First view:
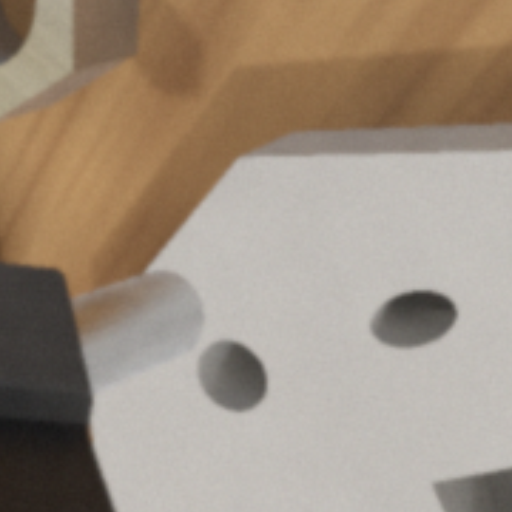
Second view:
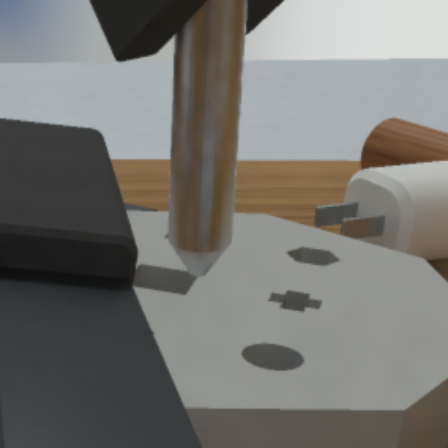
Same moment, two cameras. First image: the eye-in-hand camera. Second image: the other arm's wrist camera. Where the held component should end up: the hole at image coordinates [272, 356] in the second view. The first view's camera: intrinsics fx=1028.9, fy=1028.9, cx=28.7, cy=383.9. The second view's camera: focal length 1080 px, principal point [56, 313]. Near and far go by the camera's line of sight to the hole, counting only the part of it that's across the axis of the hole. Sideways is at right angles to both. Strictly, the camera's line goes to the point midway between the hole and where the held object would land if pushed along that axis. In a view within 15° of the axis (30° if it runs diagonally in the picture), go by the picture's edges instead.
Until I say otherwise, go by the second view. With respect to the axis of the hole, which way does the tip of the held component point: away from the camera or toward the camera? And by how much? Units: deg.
away, 6.3°
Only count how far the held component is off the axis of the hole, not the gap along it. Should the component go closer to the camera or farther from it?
Farther
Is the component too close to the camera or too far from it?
Too close
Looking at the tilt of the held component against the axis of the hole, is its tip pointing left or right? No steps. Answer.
right
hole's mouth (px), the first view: [231, 376]
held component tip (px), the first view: [192, 303]
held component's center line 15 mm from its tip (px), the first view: [133, 326]
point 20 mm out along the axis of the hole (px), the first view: [171, 424]
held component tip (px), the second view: [198, 272]
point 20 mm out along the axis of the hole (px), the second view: [284, 267]
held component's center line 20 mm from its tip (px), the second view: [202, 175]
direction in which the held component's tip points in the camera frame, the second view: [0.02, 0.87, 0.49]
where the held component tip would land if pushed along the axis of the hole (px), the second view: [187, 376]
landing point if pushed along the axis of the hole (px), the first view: [262, 258]
